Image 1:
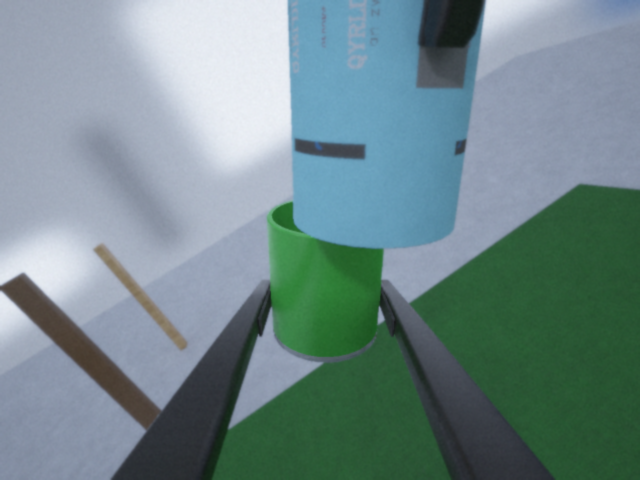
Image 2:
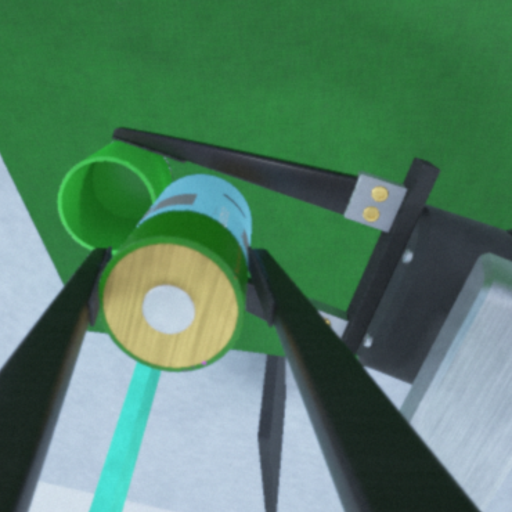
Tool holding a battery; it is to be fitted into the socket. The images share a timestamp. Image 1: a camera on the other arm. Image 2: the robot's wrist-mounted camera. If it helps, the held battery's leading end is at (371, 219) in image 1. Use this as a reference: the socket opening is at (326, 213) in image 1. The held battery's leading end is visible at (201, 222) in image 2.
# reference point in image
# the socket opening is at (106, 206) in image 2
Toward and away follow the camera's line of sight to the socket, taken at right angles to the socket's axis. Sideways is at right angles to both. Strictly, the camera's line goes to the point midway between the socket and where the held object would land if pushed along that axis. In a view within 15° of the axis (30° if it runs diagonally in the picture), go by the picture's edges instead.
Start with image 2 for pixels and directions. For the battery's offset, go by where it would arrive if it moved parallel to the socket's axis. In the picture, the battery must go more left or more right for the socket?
More left
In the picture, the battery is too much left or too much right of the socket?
Too much right
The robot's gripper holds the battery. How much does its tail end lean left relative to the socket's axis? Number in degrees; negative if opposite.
2
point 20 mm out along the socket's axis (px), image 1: (327, 148)
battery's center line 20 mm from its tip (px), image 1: (377, 120)
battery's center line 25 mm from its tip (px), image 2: (191, 249)
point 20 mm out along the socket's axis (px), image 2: (90, 224)
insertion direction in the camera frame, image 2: [0.12, -0.28, 0.95]
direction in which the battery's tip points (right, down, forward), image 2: [0.16, -0.28, 0.95]
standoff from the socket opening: 11.0 mm
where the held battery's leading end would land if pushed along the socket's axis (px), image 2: (204, 212)
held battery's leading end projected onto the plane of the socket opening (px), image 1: (368, 265)
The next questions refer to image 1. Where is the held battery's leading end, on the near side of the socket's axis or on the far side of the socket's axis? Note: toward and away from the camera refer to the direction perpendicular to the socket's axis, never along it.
near side
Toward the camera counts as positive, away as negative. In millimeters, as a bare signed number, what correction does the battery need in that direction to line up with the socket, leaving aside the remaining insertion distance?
-33.7
